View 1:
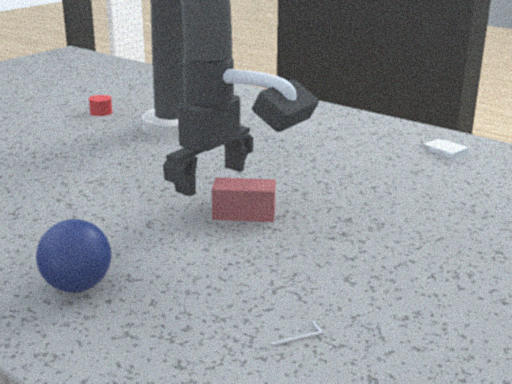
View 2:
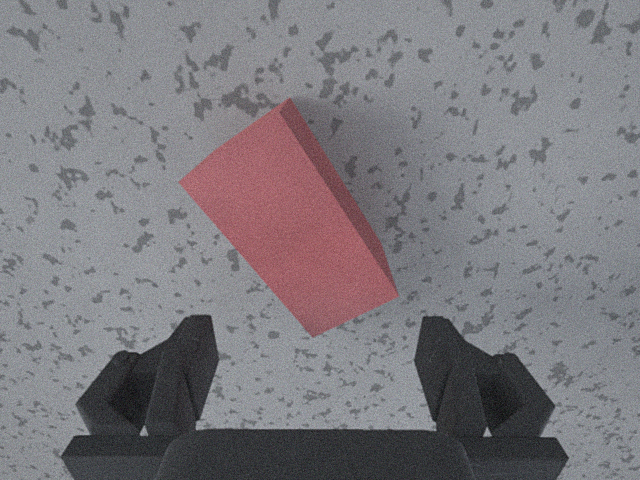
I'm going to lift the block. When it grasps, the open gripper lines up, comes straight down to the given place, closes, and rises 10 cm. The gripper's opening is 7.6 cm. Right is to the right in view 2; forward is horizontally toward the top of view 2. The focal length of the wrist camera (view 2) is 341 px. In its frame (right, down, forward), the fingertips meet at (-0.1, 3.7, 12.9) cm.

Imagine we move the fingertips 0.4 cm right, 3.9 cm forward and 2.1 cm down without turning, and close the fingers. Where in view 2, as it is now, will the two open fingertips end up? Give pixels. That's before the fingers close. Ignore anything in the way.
(226, 221) and (427, 223)

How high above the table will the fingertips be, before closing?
1.1 cm

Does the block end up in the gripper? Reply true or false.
true
